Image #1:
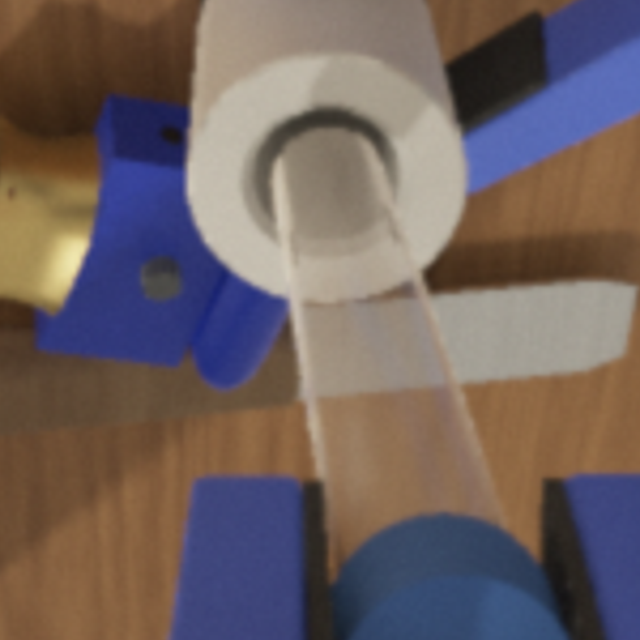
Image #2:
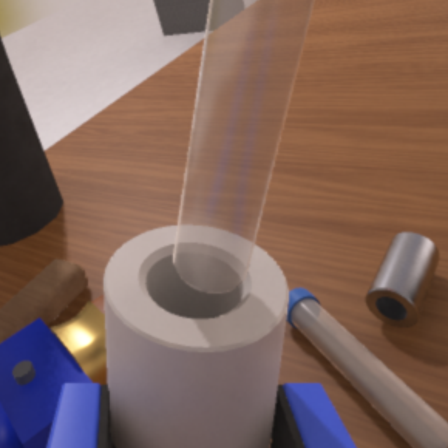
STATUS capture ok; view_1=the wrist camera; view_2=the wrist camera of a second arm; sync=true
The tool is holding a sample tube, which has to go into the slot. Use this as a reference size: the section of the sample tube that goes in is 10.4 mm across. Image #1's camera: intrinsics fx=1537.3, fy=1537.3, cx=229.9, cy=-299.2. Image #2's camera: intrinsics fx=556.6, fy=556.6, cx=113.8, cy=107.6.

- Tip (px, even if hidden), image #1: (327, 177)
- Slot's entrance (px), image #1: (327, 182)
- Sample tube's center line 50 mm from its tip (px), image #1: (414, 522)
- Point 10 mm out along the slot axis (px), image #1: (332, 244)
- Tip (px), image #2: (209, 267)
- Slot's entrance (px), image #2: (194, 277)
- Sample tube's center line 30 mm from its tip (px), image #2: (245, 78)
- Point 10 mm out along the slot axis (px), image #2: (196, 219)
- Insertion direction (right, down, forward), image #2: [0.02, 0.92, 0.40]
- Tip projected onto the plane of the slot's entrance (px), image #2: (208, 283)
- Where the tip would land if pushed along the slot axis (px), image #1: (326, 160)
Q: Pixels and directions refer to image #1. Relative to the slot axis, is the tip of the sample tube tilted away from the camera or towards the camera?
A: Away
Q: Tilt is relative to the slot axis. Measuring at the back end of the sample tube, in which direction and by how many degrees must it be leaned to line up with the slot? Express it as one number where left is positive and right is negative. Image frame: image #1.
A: +4°
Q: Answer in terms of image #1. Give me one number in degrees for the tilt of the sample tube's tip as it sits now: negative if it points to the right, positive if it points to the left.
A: +4°
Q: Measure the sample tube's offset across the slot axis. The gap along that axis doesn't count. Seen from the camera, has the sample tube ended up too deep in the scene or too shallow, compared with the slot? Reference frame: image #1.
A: Too shallow
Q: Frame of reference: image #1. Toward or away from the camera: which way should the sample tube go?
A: Away from the camera
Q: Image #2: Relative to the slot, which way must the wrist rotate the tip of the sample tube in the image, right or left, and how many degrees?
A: Right, 5 degrees
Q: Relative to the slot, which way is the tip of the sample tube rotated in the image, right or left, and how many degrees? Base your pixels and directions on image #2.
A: Left, 5 degrees
